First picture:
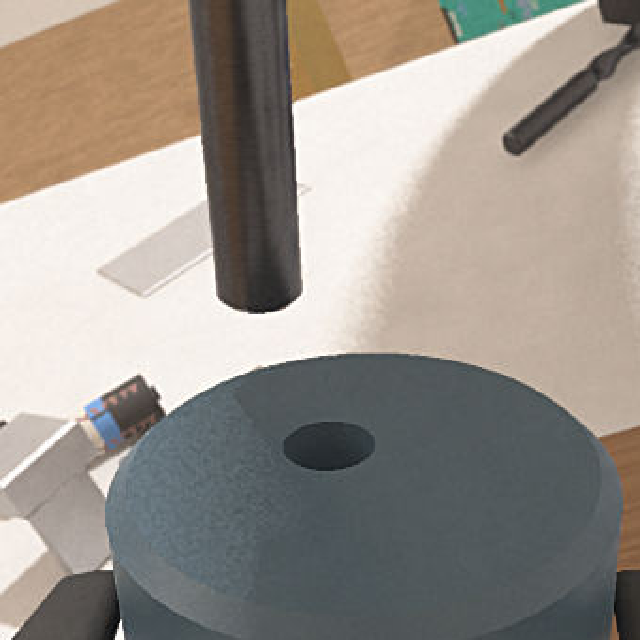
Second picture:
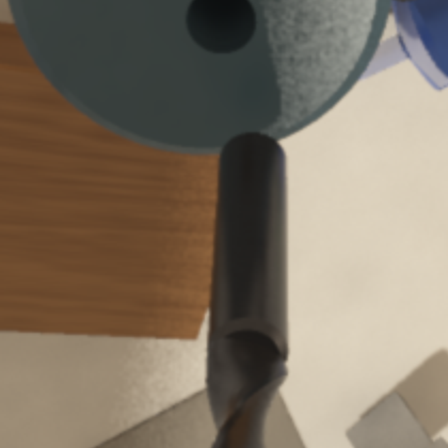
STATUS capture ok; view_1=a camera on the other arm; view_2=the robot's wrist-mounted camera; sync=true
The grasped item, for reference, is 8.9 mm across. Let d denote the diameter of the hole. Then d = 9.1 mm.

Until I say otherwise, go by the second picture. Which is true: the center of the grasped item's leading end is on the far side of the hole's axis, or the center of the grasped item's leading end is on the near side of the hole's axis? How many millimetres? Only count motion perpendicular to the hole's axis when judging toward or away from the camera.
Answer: far side, 15 mm

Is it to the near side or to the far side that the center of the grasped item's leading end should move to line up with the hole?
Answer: near side

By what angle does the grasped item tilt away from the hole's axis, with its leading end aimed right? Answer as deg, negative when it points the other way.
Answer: 0
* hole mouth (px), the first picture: (329, 445)
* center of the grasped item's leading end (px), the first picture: (260, 298)
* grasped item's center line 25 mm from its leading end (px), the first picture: (241, 55)
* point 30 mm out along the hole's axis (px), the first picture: (314, 151)
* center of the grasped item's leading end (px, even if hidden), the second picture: (253, 159)
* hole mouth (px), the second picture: (221, 20)
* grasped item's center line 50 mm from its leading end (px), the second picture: (246, 393)
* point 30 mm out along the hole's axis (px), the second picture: (213, 130)
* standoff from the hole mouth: 9 mm
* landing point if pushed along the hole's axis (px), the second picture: (254, 126)
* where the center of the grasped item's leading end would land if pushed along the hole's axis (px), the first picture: (266, 377)

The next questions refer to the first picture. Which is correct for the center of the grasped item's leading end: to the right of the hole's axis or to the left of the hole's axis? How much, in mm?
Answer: left, 6 mm

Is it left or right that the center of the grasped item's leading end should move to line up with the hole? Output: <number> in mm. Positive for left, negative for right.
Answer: -6
